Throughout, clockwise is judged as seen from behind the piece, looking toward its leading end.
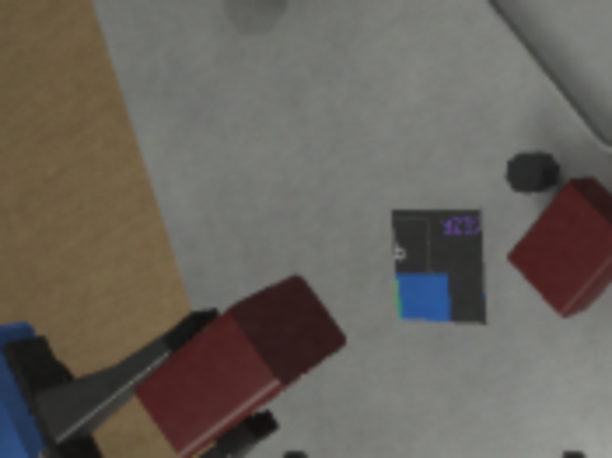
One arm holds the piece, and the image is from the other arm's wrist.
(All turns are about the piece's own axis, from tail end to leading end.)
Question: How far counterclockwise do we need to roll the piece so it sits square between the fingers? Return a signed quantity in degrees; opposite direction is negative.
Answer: 11

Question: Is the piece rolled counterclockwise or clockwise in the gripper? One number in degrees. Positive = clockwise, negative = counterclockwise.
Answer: 11
